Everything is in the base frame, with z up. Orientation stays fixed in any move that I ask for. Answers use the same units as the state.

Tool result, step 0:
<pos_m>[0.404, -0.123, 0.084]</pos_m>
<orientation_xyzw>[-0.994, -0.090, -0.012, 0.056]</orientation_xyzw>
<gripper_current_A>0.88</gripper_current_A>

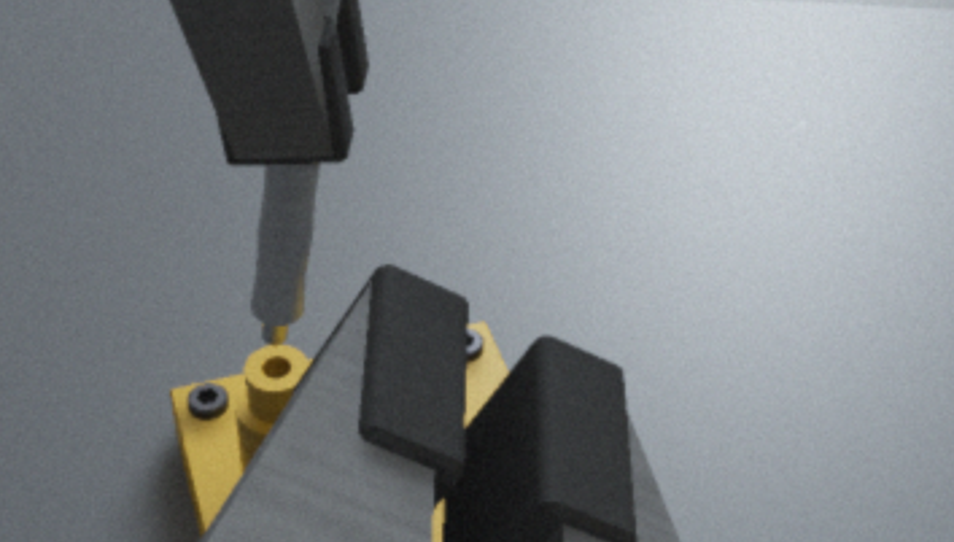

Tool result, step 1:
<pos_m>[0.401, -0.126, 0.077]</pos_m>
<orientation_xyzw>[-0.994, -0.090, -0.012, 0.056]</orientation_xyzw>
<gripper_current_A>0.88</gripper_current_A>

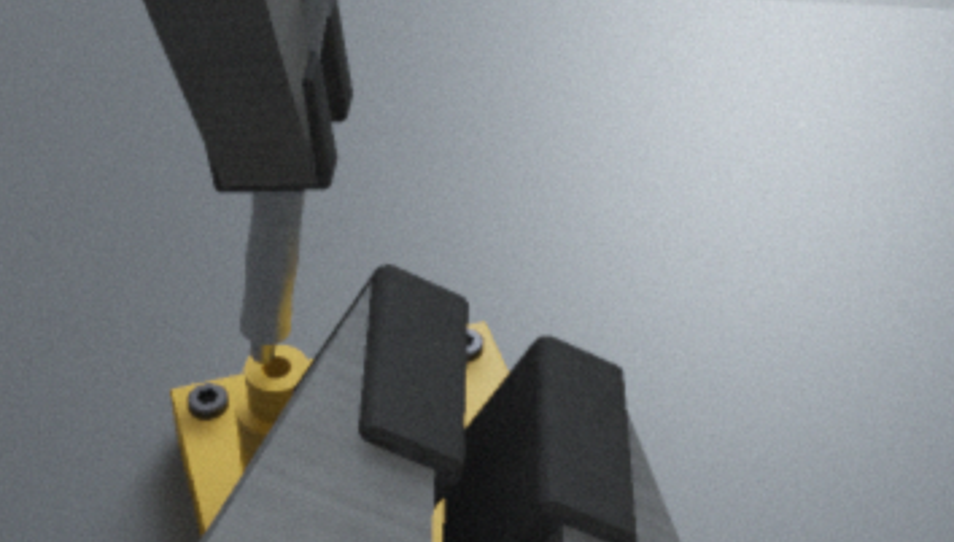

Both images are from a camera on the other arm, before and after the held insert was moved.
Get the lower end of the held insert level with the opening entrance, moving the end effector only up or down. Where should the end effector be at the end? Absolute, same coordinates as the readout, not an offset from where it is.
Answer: [0.401, -0.126, 0.075]
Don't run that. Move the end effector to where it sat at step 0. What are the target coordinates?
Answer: [0.404, -0.123, 0.084]
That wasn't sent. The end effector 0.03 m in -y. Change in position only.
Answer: [0.000, -0.030, 0.000]
